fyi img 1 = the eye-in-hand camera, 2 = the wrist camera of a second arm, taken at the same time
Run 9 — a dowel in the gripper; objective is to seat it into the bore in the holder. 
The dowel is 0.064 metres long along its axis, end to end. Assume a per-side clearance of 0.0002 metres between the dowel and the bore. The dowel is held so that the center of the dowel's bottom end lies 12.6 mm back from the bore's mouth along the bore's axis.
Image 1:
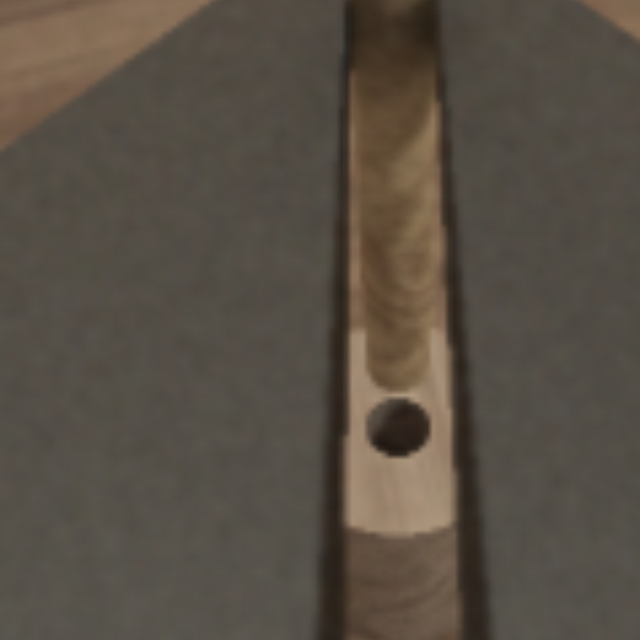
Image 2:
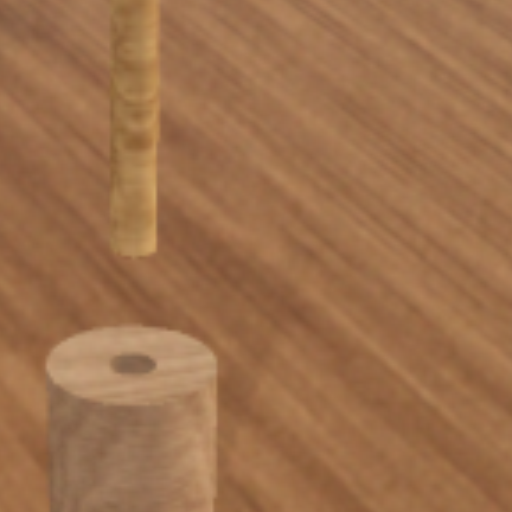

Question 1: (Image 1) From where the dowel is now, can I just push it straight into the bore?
Yes. It's lined up and straight, so push it straight in.
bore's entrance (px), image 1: (398, 427)
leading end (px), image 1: (398, 365)
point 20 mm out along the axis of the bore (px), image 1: (396, 325)
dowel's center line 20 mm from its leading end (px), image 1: (396, 246)
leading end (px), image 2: (133, 249)
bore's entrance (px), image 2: (132, 364)
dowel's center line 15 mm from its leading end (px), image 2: (134, 103)
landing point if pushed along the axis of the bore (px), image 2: (132, 364)
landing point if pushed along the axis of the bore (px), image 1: (399, 426)
